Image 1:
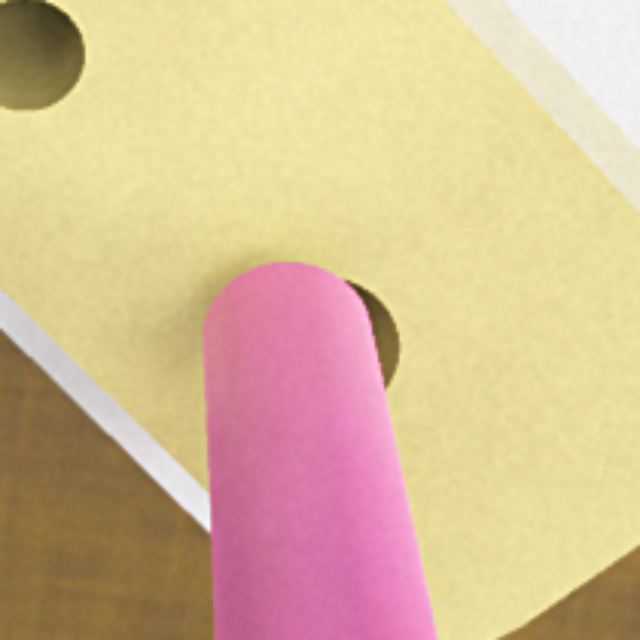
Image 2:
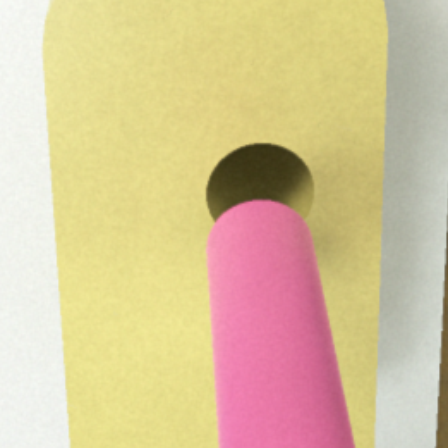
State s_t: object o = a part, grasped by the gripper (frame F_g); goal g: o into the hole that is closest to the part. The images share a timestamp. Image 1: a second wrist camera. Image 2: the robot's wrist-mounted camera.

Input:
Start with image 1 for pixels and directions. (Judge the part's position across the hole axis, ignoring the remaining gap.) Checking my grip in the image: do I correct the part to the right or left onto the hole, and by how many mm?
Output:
Right, 2.0 mm

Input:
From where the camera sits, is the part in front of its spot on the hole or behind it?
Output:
in front

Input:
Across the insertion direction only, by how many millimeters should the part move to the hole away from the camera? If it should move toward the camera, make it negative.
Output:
+4.2 mm

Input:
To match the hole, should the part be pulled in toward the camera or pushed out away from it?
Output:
Pushed out

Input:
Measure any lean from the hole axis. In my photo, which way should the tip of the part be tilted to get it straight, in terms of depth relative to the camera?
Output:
Toward the camera
